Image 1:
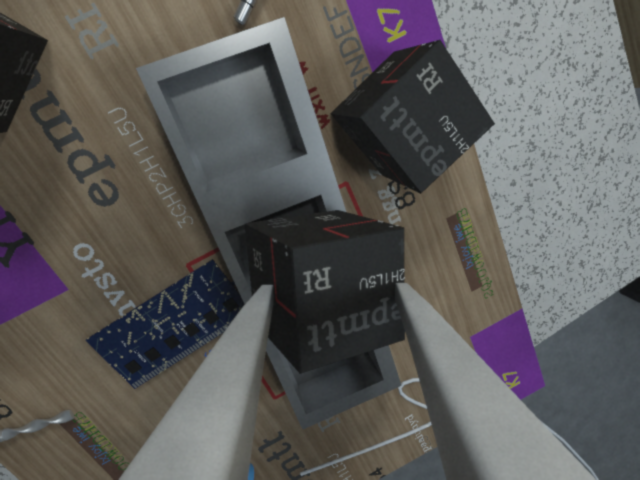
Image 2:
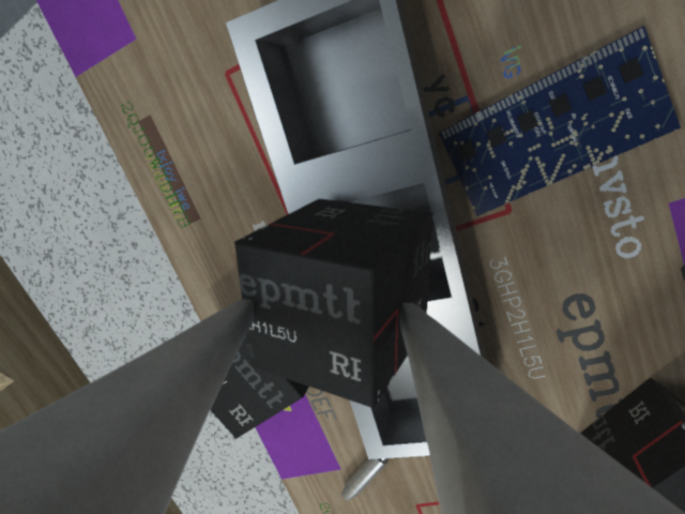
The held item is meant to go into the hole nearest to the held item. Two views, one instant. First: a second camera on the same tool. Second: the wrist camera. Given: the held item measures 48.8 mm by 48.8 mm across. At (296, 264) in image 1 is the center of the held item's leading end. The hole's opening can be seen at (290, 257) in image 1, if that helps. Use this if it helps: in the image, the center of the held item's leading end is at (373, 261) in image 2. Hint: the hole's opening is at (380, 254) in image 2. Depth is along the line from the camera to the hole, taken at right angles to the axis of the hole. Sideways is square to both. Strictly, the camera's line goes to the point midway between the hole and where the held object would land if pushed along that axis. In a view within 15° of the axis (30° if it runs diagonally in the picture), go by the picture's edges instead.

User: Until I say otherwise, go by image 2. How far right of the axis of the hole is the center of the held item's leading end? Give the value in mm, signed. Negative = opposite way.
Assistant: -1.3

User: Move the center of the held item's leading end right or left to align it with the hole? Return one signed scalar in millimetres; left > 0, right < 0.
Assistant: -1.3

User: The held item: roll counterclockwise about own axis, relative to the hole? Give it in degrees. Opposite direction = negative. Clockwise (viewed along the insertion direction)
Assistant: -17.2

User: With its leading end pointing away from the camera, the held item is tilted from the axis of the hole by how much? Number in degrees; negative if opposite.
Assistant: -11.0

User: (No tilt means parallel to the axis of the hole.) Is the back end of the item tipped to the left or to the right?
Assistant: left

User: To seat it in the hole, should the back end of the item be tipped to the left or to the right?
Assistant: right
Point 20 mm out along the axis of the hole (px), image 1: (297, 272)
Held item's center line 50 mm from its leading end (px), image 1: (348, 295)
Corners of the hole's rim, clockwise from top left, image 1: (224, 232), (321, 194), (350, 280), (262, 316)
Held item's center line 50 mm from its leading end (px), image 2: (309, 319)
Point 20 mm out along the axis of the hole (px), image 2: (372, 270)
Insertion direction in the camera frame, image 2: [0.24, -0.31, 0.92]
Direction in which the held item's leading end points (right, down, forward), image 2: [0.47, -0.37, 0.80]
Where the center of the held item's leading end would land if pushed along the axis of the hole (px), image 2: (377, 254)
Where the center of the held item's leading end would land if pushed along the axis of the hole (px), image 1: (293, 257)
